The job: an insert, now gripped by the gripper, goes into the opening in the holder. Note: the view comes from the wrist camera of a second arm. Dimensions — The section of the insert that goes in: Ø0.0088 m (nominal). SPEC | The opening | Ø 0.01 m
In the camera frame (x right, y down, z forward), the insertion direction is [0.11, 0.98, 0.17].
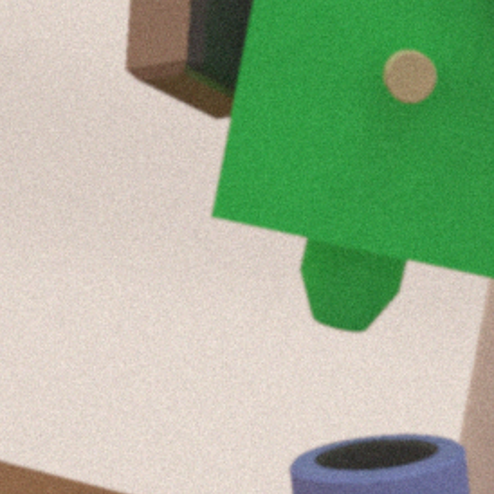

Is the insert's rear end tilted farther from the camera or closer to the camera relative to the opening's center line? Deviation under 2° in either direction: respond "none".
Closer
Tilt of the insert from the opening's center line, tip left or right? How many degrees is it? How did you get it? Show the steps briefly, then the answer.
Tip at (339, 322)
20 mm back along its center line: (394, 90)
If it were straight, that would be at (314, 86)
The difference has a component of 79.1 px right
At about 12.16 px/mm, that's 79.1 / 12.16 = 6.5 mm
Its rear end leans asin(6.5 / 20) = 19° that way, so its tip points left
Answer: Left, 19°
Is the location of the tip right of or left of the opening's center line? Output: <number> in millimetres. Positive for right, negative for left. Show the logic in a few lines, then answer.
Tip at (339, 322), opening at (376, 454)
Gap along the axis ≈ 11.6 mm
Pushed straight in, it lands at (353, 453)
Its miss has a component of 22.8 px left
Scale that way ≈ 11.46 px/mm
Offset = 22.8 / 11.46 = 2.0 mm
Answer: -2.0
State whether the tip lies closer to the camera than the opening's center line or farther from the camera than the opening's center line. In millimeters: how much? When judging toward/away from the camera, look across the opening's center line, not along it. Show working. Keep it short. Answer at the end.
Tip at (339, 322), opening at (376, 454)
Gap along the axis ≈ 11.6 mm
Pushed straight in, it lands at (353, 453)
Its miss has a component of 3.1 px farther from the camera
Scale that way ≈ 2.72 px/mm
Offset = 3.1 / 2.72 = 1.1 mm
Answer: Farther, 1.1 mm
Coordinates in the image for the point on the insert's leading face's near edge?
(338, 330)
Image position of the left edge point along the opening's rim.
(319, 459)
